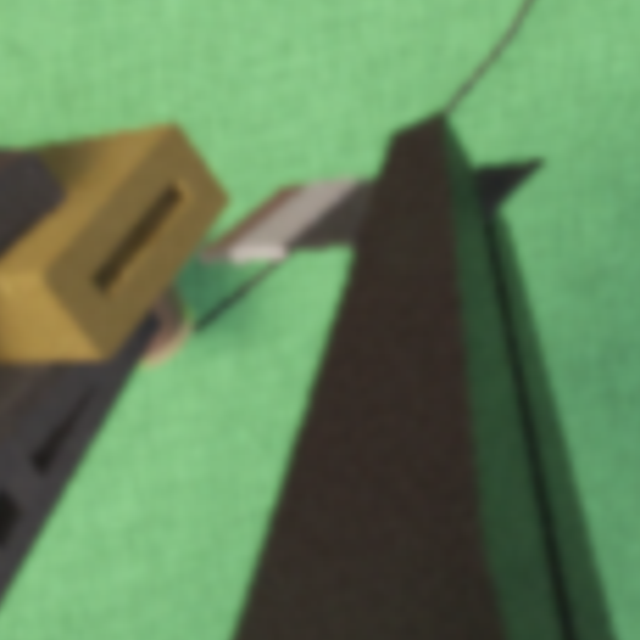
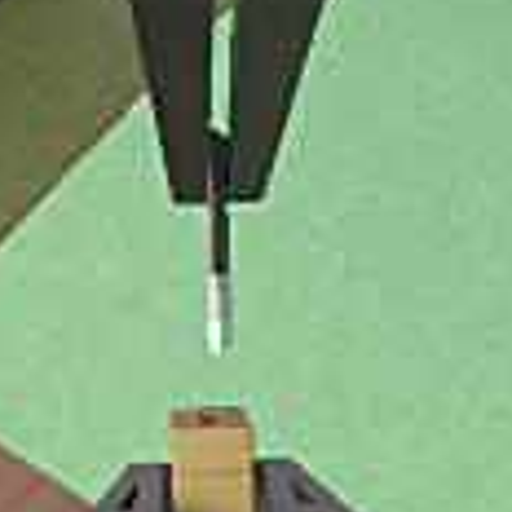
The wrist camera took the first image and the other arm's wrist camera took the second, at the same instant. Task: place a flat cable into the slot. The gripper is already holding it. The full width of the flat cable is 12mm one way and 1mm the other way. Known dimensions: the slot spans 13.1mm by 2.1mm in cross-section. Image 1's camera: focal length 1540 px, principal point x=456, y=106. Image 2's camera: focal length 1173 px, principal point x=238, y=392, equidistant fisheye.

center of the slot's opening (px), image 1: x=142, y=236
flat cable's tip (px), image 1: x=243, y=222
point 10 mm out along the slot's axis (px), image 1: x=218, y=229
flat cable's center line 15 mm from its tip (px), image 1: x=370, y=210
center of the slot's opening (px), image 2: x=208, y=417
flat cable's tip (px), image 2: x=222, y=348
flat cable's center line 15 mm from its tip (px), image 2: x=219, y=236
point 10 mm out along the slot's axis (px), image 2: x=206, y=341
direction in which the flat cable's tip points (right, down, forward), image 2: [0.03, 0.99, 0.12]
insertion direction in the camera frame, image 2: [0.03, 0.99, 0.12]
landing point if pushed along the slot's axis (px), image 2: x=224, y=413
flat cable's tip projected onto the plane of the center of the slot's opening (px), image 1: x=178, y=228
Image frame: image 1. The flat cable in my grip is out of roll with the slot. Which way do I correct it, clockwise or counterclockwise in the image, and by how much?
Counterclockwise, by 12°.
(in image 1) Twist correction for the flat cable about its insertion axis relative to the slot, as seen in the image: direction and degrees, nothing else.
counterclockwise 12°
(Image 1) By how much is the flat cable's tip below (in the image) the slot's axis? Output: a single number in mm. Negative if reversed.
-0.4
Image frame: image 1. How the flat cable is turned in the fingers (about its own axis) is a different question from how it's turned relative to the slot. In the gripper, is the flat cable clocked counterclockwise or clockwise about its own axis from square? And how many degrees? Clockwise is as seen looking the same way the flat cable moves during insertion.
12° clockwise
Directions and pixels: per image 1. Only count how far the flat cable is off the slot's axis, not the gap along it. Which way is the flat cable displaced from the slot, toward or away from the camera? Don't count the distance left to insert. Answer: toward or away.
away
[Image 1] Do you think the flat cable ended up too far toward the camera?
No
